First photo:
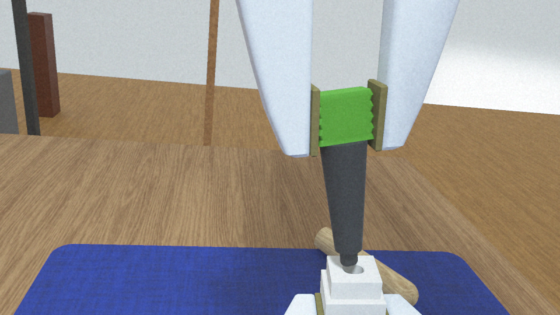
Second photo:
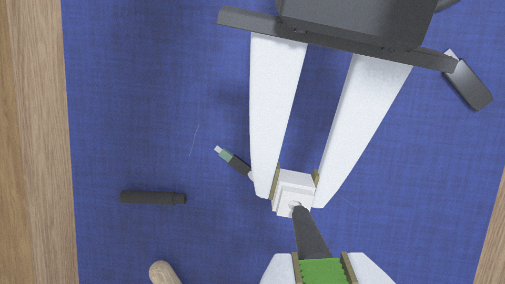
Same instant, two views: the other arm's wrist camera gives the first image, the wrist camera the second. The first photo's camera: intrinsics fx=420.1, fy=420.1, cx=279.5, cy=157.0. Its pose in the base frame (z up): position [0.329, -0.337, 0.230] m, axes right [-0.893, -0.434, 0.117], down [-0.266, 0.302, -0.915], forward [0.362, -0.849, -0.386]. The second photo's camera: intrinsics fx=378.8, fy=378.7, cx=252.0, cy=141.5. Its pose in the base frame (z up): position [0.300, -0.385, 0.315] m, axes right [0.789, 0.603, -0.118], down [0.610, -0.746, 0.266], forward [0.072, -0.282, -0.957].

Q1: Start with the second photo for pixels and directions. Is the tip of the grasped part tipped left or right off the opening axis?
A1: left

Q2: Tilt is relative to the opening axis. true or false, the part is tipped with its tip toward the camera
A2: true

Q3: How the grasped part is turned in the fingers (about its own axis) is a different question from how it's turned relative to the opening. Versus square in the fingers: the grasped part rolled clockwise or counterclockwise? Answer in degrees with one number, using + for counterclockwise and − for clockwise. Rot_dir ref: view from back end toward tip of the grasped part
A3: 0
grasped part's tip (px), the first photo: [349, 263]
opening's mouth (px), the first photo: [353, 268]
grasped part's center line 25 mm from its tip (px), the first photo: [345, 185]
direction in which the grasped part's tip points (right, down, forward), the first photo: [0.09, 0.95, 0.30]
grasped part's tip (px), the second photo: [298, 208]
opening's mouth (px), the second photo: [295, 205]
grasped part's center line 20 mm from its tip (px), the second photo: [307, 235]
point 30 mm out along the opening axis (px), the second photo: [303, 241]
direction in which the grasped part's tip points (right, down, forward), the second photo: [-0.07, -0.39, 0.92]
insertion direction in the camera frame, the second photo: [0.01, -0.30, 0.95]
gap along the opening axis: 2 mm
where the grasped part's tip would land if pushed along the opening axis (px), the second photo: [298, 206]
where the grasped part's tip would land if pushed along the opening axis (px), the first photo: [348, 268]
